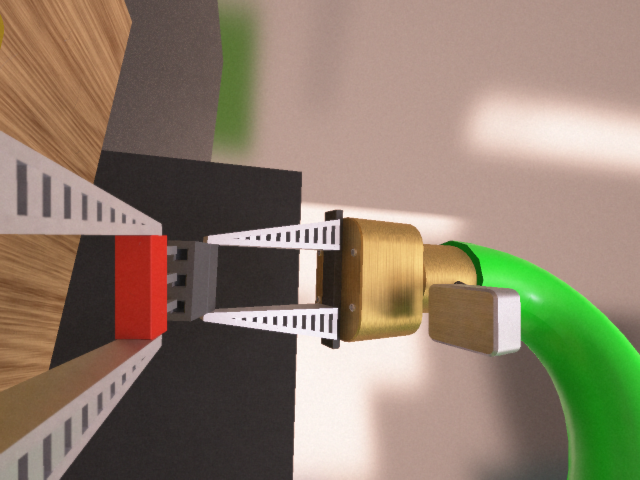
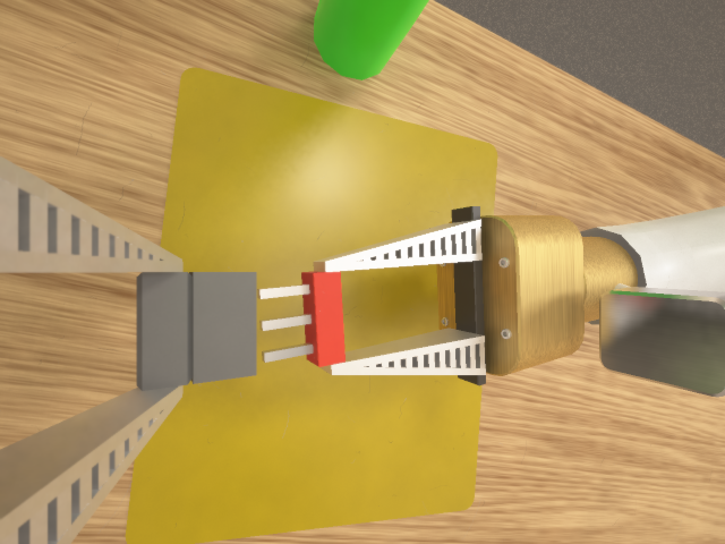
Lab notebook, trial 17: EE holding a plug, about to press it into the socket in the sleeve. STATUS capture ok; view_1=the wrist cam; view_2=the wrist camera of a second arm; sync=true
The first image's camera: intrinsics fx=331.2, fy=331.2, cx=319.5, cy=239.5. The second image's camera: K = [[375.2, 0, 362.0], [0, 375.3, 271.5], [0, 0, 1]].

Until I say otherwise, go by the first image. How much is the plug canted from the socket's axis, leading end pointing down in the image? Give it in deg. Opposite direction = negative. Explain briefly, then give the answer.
Leading end at (173, 276)
30 mm back along its center line: (135, 286)
If it were straight, that would be at (135, 280)
The difference has a component of 6.2 px down in the image
At about 2.81 px/mm, that's 6.2 / 2.81 = 2.2 mm
Its tail end leans asin(2.2 / 30) = 4° that way, so its leading end points up in the image
Final answer: -4

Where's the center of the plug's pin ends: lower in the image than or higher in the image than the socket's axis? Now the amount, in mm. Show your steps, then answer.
Leading end at (173, 276), socket at (179, 280)
Gap along the axis ≈ 3.7 mm
Pushed straight in, it lands at (176, 276)
Its miss has a component of 4.5 px up in the image
Scale that way ≈ 2.18 px/mm
Offset = 4.5 / 2.18 = 2.1 mm
Final answer: Higher, 2.1 mm

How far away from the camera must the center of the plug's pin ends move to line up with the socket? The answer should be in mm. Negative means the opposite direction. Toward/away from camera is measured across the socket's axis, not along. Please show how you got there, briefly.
The first image: leading end at (173, 276), socket at (179, 280)
The second image: leading end at (261, 325), socket at (251, 321)
Let g be the gap along the axis, d the offset away from the first image's camera, and s the offset downward in the first image
s ≈ -2.0 mm
In the first image it looks 2.5 mm out along the axis: 0.39 g + 0.92 d + 0.01 s = 2.5
In the second image it looks 3.3 mm out along the axis: 0.97 g - 0.23 d + 0.07 s = 3.3
Solving: g = 3.8 mm, d = 1.1 mm
Final answer: -1.1
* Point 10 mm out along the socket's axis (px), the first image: (169, 281)
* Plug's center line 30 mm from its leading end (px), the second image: (332, 315)
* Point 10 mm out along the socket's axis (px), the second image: (278, 320)
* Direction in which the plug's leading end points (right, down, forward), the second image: [-0.86, 0.07, -0.50]
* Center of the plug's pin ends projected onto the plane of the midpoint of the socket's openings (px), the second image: (251, 326)
